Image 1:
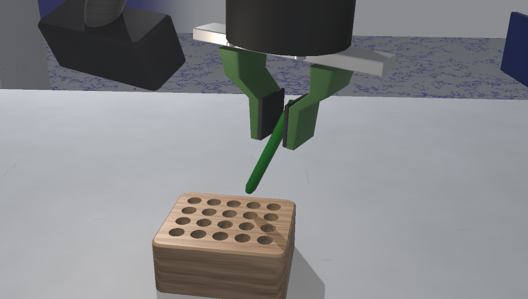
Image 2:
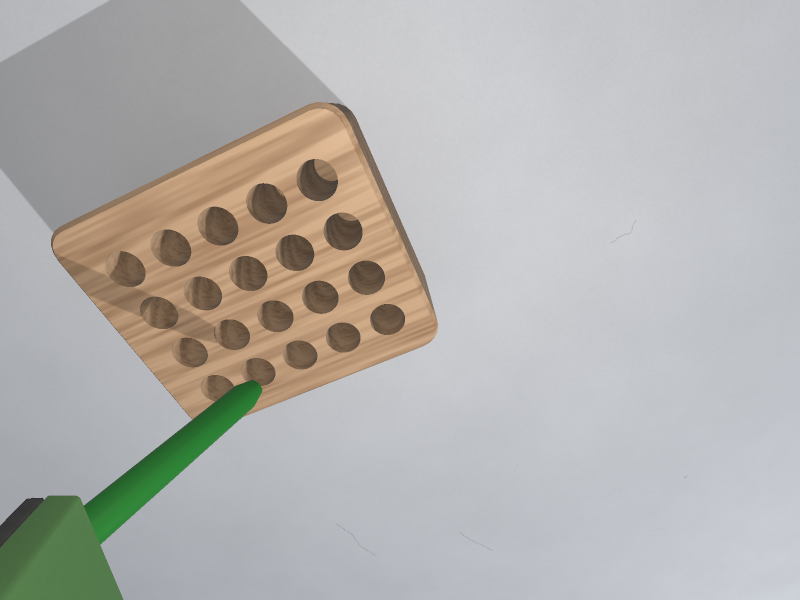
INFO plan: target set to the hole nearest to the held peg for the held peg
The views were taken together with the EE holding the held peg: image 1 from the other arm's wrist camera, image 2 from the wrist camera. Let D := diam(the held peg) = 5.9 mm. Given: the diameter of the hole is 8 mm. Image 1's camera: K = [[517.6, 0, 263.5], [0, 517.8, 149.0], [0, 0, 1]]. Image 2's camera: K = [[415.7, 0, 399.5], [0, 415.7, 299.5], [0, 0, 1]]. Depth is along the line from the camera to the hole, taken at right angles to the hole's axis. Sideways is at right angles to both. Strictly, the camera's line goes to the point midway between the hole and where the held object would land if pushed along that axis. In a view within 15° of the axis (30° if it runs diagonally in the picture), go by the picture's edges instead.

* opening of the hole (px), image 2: (258, 372)
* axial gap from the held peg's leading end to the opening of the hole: 8.9 mm
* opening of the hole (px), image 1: (253, 205)
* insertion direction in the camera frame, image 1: [-0.01, 0.92, 0.39]
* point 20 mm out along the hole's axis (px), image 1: (253, 172)
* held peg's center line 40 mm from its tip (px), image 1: (277, 136)
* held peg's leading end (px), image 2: (255, 387)
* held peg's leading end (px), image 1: (248, 191)
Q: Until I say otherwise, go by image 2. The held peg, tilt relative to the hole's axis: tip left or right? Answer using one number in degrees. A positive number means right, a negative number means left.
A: +22.3
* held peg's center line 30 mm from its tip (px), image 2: (125, 496)
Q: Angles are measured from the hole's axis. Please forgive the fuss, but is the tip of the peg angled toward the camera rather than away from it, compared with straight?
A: Yes
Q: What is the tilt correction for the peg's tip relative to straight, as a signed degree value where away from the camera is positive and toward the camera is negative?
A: +12.7°
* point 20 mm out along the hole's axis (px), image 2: (231, 431)
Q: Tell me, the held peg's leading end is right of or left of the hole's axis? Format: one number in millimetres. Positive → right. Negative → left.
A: +0.8
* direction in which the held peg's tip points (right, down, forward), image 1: [-0.38, 0.74, 0.55]
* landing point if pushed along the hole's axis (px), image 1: (248, 206)
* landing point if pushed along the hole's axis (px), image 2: (265, 364)
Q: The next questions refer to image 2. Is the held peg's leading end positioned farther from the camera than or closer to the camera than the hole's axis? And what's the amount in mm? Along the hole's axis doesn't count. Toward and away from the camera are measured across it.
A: closer, 2.8 mm
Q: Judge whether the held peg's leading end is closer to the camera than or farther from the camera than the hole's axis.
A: closer
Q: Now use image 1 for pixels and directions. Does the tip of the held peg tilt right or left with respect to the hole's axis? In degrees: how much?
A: left, 21.4°
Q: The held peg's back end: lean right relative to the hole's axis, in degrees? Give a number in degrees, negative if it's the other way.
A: +21.4
